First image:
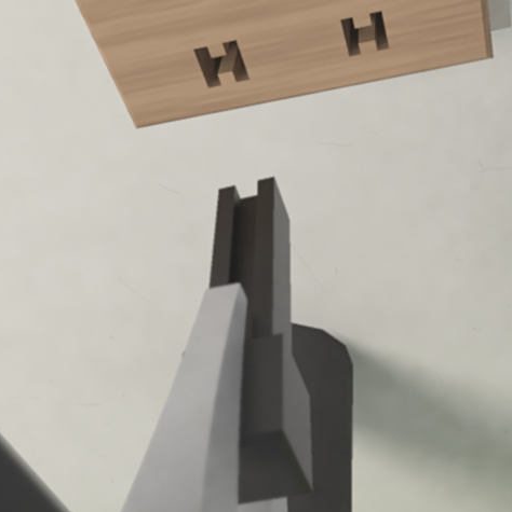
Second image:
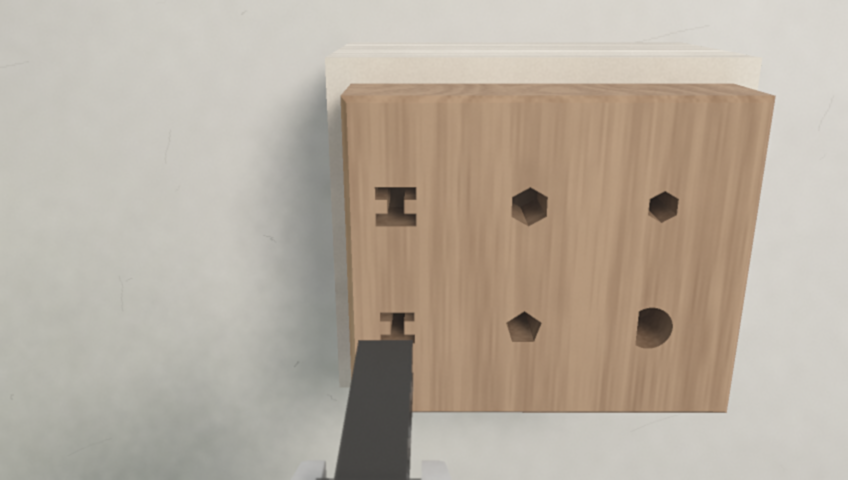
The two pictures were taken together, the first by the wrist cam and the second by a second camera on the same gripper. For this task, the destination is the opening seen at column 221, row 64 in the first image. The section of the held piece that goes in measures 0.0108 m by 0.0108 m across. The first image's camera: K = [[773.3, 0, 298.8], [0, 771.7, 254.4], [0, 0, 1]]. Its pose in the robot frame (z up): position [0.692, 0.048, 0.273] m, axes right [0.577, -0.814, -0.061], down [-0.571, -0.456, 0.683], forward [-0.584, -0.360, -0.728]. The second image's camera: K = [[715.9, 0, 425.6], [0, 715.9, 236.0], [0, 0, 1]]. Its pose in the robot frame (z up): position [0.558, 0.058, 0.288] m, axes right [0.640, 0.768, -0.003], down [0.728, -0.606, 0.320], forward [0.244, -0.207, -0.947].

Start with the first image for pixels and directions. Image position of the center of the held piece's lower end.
[254, 203]
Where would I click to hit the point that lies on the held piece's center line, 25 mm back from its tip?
[251, 296]
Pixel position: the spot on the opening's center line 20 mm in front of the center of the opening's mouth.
[210, 108]
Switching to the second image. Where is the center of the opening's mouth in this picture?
[395, 206]
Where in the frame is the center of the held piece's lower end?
[386, 362]
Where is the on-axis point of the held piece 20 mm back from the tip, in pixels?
[379, 425]
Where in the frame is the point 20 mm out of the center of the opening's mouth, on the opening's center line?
[392, 229]
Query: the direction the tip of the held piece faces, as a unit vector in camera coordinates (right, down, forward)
[0.01, -0.40, 0.92]
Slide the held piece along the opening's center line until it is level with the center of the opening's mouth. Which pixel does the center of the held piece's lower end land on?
[398, 259]
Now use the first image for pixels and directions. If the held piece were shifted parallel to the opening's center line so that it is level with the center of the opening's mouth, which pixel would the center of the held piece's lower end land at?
[279, 50]
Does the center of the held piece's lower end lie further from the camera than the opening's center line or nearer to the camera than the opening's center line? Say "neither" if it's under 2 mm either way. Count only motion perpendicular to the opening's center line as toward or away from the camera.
nearer
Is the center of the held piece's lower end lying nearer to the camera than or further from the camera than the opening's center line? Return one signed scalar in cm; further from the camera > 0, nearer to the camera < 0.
-0.76
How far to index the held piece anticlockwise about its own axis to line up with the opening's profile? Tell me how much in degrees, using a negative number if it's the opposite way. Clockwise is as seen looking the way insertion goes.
0
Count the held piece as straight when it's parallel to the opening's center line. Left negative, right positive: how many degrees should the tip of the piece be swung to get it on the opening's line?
4°
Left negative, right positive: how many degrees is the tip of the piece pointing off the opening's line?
-4°
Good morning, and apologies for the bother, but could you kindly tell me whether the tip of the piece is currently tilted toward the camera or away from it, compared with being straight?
Away
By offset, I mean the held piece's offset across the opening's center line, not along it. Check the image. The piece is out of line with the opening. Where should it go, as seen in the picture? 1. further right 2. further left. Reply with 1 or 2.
2
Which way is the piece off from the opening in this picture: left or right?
right
